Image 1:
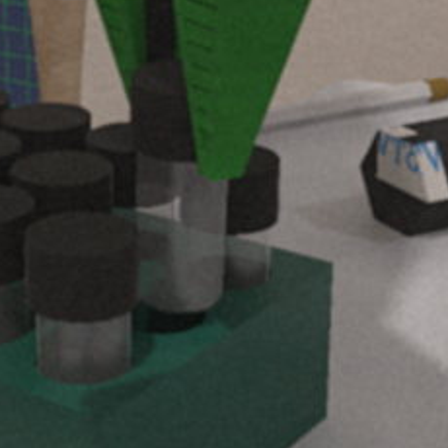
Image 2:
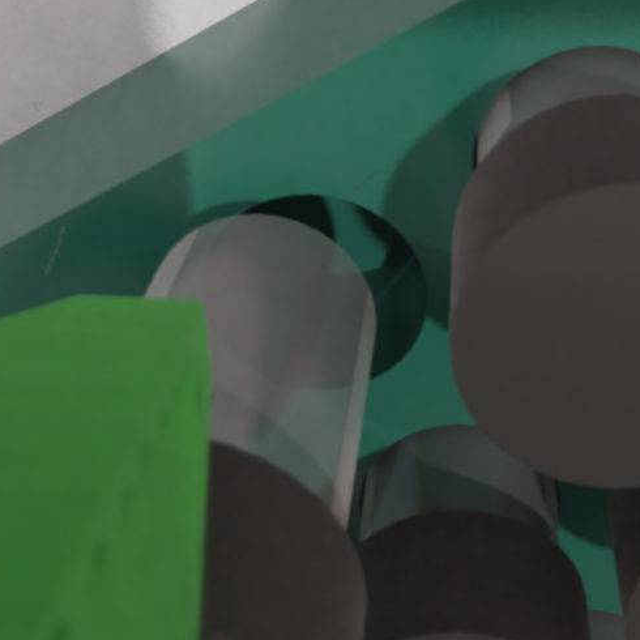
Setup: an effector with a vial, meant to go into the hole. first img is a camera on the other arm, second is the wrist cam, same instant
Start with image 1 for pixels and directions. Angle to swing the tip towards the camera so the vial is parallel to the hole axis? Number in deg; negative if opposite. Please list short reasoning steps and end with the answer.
If it were straight, the vial would be seen about 65° from end-on
It's seen about 62° from end-on
Its rear end leans 65 - 62 = 3° closer to the camera, so its tip points farther from the camera
So: 3
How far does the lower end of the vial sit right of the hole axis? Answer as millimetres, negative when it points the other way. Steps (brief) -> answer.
Tip at (177, 294), hole at (160, 313)
Gap along the axis ≈ 3.7 mm
Pushed straight in, it lands at (177, 312)
Its miss has a component of 16.9 px right
Scale that way ≈ 5.08 px/mm
Offset = 16.9 / 5.08 = 3.3 mm
So: 3.3
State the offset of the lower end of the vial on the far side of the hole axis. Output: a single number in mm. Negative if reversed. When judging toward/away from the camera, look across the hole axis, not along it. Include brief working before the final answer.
Image 1: tip at (177, 294), hole at (160, 313)
Image 2: tip at (265, 312), hole at (315, 296)
Let g be the gap along the axis, d the offset away from image 1's camera, and s the offset to the right in image 1
s ≈ 3.3 mm
In image 1 it looks 3.7 mm out along the axis: 0.9 g + 0.44 d = 3.7
In image 2 it looks 2.0 mm out along the axis: 0.51 g + 0.84 d - 0.19 s = 2.0
Solving: g = 3.7 mm, d = 0.9 mm
So: 0.9
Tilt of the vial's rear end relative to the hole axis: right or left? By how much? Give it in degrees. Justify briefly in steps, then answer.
Tip at (177, 294)
30 mm back along its center line: (182, 154)
If it were straight, that would be at (178, 151)
The difference has a component of 4.6 px right
At about 5.3 px/mm, that's 4.6 / 5.3 = 0.9 mm
Its rear end leans asin(0.9 / 30) = 2° that way, so its tip points left
So: right, 2 degrees
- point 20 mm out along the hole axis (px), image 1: (160, 219)
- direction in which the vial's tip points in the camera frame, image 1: [0.00, 0.93, 0.37]
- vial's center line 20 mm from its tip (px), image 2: (218, 459)
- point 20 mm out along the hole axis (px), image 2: (282, 449)
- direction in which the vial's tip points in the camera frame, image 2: [0.01, -0.49, 0.87]
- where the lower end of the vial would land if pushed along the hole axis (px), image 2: (272, 288)
